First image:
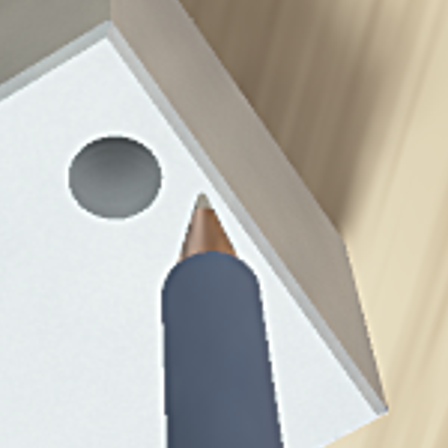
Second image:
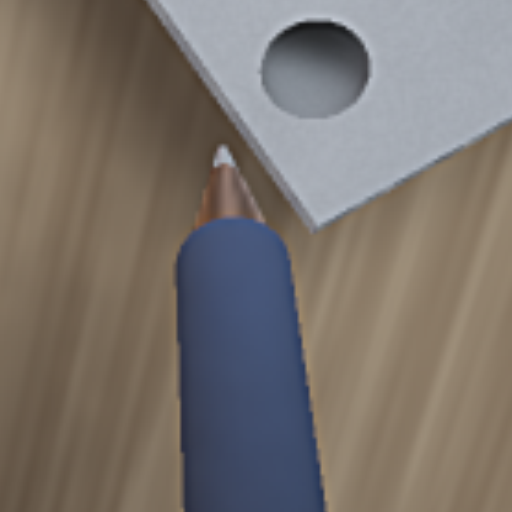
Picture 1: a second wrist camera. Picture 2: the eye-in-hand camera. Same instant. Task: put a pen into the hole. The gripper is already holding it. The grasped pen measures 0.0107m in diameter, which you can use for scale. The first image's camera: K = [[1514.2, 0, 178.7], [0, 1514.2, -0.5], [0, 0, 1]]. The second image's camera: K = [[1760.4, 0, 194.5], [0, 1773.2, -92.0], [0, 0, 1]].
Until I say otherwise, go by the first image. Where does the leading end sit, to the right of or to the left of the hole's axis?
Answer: right
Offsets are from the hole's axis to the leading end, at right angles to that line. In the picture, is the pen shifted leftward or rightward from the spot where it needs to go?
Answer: It's shifted rightward.
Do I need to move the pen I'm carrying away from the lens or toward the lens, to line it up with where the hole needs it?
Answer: I need to move it away from the lens.
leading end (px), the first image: [202, 196]
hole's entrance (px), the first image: [115, 178]
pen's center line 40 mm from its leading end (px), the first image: [220, 397]
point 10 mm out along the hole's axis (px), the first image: [114, 216]
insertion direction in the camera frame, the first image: [-0.03, -0.36, 0.93]
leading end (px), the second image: [222, 151]
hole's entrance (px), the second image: [315, 70]
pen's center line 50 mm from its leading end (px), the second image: [250, 468]
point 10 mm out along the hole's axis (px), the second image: [324, 113]
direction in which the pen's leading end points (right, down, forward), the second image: [-0.03, -0.36, 0.93]
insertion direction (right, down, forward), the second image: [-0.03, -0.36, 0.93]
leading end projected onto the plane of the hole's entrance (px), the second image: [218, 99]
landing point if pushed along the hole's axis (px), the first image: [198, 153]
